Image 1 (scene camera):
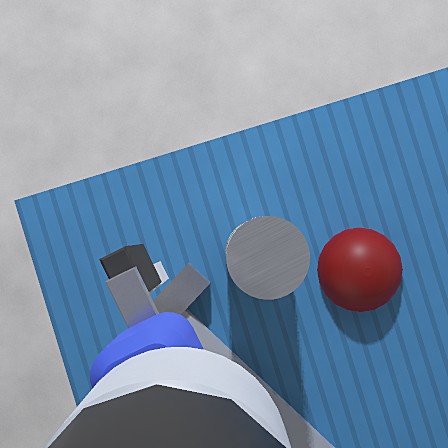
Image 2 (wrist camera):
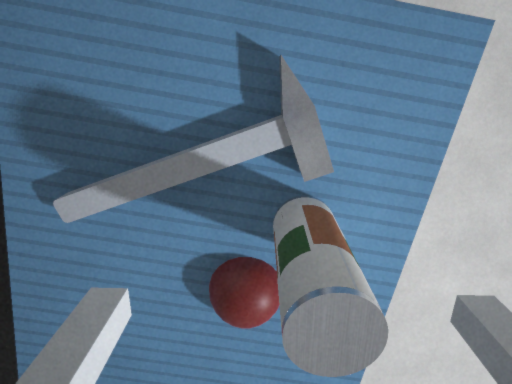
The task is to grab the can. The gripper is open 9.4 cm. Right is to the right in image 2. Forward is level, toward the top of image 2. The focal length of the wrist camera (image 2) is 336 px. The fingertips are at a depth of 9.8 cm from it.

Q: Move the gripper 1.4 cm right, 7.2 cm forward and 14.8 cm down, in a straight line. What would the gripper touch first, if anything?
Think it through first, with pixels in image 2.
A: Path of the gripper's tip: [290, 304] to [296, 57]
Height above the table: 18.8 cm to 4.0 cm
Nothing is in the way.
Answer: Nothing

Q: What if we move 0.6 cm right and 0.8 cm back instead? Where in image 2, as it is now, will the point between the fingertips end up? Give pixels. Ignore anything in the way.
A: [310, 327]

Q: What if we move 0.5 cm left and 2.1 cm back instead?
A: [271, 361]
